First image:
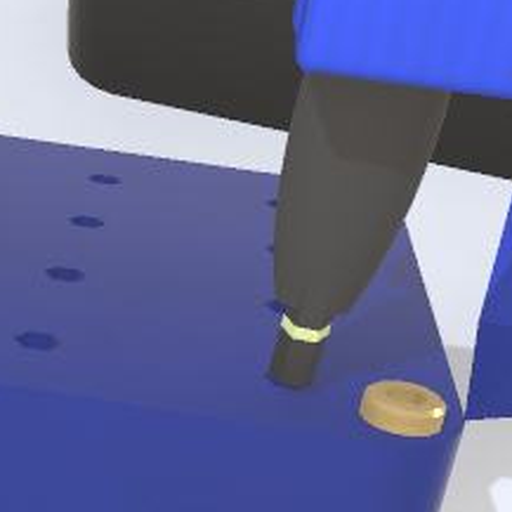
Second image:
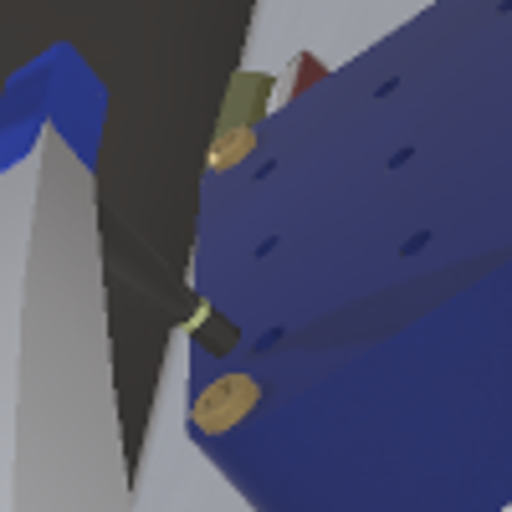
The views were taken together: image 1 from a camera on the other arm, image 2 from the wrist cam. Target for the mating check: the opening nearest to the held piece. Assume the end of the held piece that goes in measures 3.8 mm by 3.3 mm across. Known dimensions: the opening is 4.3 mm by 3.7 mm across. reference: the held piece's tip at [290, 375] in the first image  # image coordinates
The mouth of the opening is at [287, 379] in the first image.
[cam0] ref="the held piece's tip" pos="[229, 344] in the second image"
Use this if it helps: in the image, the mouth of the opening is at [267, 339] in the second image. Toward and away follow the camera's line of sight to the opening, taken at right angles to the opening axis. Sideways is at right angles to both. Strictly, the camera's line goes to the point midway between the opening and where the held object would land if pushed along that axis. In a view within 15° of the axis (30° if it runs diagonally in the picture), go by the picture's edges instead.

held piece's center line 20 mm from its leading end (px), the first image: [359, 145]
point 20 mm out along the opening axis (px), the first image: [337, 143]
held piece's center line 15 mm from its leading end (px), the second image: [118, 251]
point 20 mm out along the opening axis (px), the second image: [144, 190]
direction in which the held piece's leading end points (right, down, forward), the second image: [0.69, 0.68, 0.25]
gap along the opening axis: 1.8 mm
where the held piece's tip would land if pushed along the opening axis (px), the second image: [240, 357]
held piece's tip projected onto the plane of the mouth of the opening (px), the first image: [286, 395]
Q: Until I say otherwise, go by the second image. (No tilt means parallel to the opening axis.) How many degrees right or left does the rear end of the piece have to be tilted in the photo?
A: 9° right.
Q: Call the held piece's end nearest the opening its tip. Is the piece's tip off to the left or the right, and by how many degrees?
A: The right, 9°
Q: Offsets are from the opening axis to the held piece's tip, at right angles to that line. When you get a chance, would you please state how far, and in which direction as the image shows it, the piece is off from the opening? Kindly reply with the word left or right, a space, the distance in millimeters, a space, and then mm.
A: left 3.2 mm
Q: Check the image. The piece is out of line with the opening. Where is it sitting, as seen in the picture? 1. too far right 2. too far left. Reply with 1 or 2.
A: 2
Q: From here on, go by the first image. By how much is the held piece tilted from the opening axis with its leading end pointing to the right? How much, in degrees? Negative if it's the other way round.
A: -4
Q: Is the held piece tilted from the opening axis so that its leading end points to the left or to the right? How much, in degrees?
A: left, 4°
